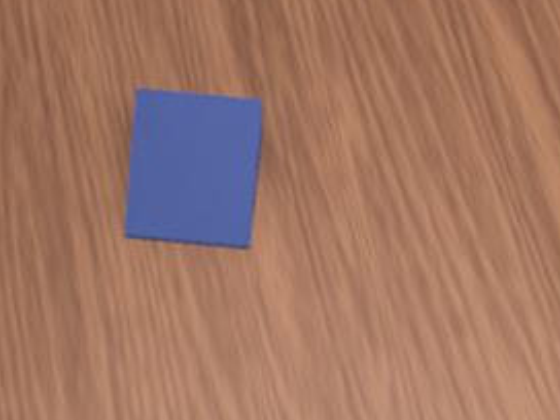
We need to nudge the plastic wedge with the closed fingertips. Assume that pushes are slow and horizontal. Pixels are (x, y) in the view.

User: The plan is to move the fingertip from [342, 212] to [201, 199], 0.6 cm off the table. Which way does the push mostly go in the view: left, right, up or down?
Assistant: left

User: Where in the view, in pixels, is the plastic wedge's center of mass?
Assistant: [196, 159]

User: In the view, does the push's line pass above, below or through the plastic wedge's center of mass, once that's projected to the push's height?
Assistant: Below it

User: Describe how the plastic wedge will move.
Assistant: It slides, and turns clockwise by about 30° (seen from above).
